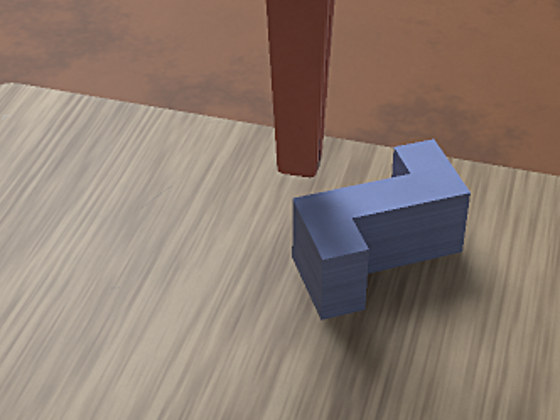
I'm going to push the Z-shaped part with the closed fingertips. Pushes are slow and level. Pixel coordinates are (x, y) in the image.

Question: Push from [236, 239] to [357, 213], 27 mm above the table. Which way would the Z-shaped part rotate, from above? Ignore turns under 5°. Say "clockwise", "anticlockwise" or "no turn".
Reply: no turn
